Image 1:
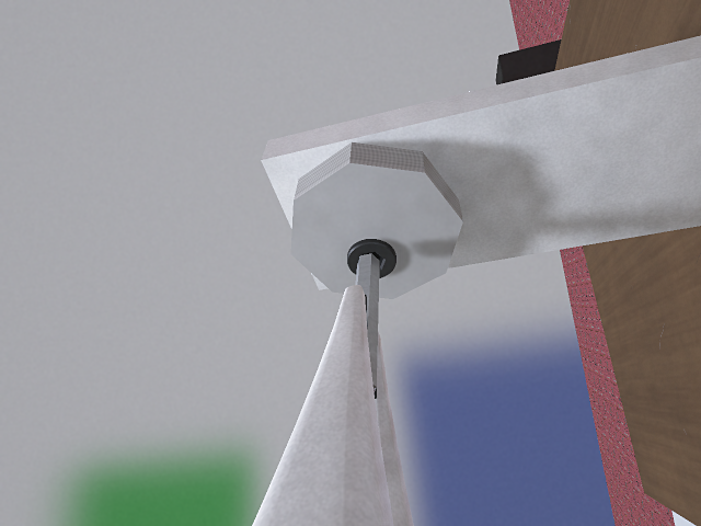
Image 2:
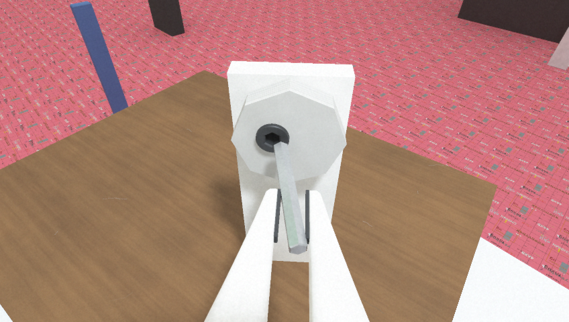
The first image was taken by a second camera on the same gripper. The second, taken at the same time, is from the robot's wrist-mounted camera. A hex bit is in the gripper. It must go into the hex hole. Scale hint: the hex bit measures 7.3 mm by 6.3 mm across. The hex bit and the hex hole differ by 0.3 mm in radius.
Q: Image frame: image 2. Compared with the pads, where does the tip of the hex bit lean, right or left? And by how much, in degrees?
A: left, 10°
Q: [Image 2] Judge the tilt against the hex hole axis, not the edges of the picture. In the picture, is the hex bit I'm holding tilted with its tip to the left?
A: Yes
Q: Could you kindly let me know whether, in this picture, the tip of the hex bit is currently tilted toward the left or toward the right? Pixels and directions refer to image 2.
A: The tip is tilted toward the left.
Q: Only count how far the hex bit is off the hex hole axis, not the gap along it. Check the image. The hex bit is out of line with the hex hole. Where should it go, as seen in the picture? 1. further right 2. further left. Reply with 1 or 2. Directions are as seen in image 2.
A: 2
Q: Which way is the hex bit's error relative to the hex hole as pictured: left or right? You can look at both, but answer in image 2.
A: Right
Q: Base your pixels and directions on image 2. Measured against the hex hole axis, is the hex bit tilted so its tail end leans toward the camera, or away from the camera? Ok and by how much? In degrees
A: away, 1°
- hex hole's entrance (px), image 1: [371, 262]
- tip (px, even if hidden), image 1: [368, 262]
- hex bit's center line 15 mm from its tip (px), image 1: [366, 289]
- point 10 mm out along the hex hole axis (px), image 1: [371, 283]
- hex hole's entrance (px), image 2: [272, 140]
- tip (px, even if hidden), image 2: [280, 146]
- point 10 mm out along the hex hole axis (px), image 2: [270, 153]
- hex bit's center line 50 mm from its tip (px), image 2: [296, 238]
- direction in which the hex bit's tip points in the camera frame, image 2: [-0.12, -0.68, 0.72]
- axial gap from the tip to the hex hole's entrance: 4.7 mm
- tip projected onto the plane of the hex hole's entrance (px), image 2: [281, 140]
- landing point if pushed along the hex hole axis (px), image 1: [368, 252]
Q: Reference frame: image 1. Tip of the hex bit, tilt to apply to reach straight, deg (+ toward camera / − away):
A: 10°
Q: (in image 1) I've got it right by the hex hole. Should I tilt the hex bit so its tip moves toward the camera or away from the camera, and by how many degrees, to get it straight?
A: Tip toward the camera, 10°
